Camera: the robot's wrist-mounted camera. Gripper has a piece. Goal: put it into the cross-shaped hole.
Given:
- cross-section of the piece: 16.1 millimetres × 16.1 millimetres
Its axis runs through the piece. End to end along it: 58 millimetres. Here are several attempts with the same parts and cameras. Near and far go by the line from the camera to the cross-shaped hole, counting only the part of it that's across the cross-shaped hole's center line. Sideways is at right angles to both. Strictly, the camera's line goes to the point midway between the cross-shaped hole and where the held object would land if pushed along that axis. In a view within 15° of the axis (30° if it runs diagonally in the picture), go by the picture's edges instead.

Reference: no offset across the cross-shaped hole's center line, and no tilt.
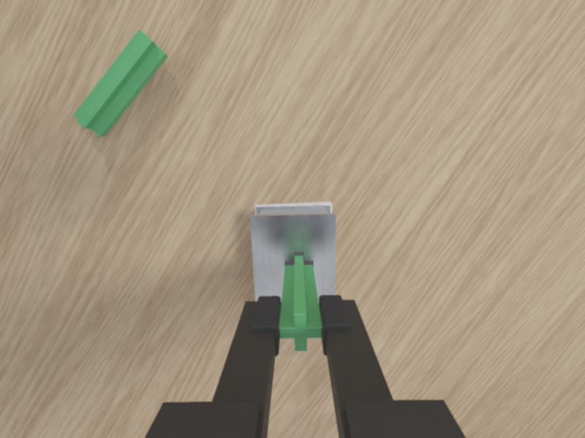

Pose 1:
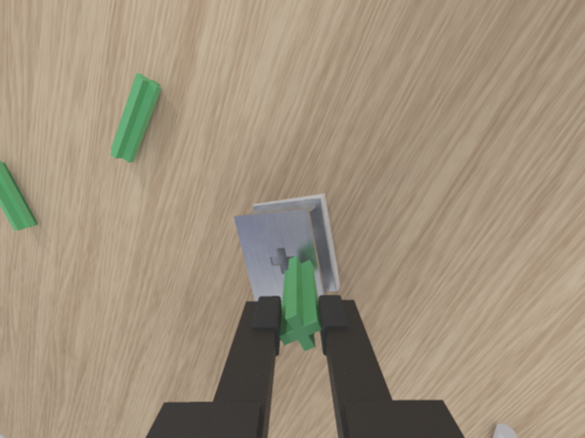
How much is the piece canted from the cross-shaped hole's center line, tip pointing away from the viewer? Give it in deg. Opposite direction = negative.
16
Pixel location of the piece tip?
[299, 268]
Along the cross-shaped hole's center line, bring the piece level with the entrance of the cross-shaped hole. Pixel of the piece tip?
[301, 265]

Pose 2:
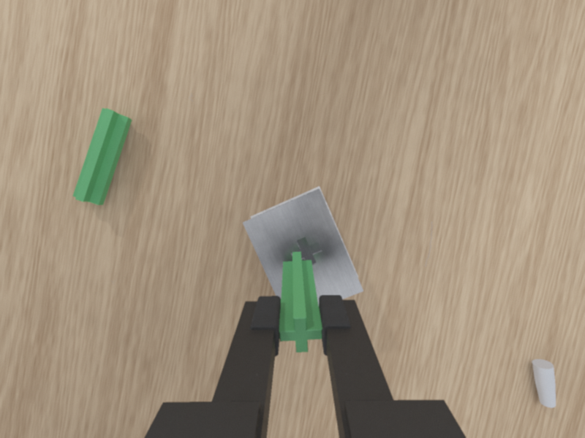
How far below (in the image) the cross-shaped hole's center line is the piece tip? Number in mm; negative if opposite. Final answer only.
6
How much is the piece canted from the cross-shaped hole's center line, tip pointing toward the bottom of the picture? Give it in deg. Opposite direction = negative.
-11
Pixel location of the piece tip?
[297, 264]
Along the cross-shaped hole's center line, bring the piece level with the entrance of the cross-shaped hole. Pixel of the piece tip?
[297, 262]
